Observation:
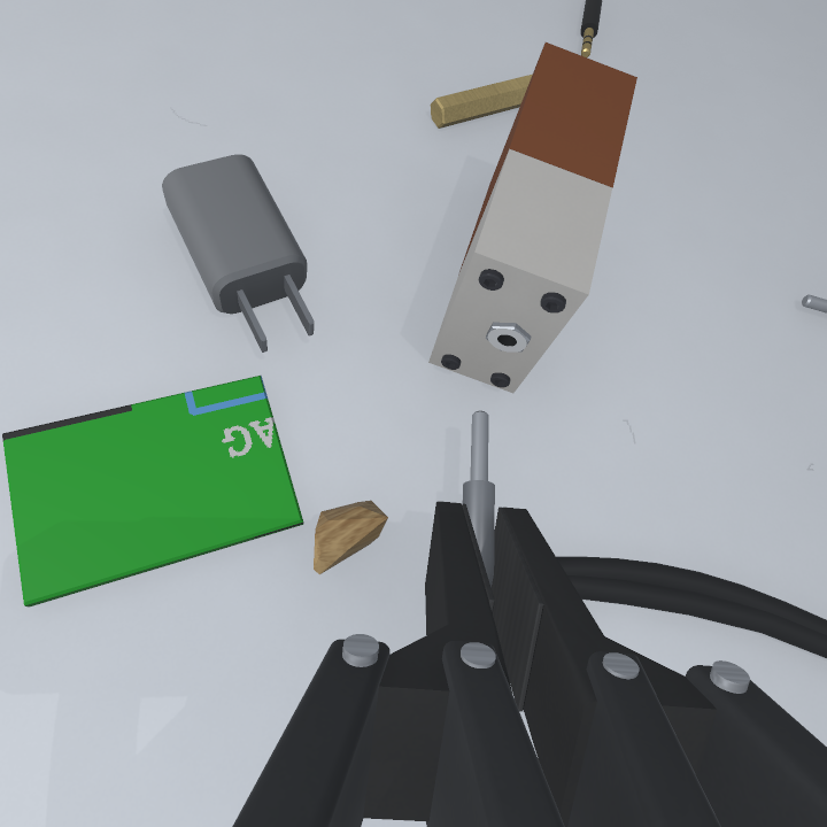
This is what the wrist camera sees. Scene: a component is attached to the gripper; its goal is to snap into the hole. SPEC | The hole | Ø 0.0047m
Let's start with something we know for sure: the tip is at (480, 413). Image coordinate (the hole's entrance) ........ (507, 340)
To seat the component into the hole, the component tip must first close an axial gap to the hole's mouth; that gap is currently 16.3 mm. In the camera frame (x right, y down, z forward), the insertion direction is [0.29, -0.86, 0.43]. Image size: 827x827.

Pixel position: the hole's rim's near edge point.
(508, 335)
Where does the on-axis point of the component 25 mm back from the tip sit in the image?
(478, 515)
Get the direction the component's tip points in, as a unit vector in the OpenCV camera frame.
[0.06, -0.91, 0.41]
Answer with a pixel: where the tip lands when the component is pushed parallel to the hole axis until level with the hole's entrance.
(496, 357)
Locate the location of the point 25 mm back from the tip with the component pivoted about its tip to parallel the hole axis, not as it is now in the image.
(452, 509)
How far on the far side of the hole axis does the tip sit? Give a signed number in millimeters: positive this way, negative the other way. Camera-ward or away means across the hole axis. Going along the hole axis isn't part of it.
8.5
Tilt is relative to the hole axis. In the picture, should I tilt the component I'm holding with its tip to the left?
No
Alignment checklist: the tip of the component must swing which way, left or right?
right
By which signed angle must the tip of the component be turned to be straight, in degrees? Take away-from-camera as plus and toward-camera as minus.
+1.9°
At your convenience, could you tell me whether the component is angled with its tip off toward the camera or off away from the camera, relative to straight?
Toward
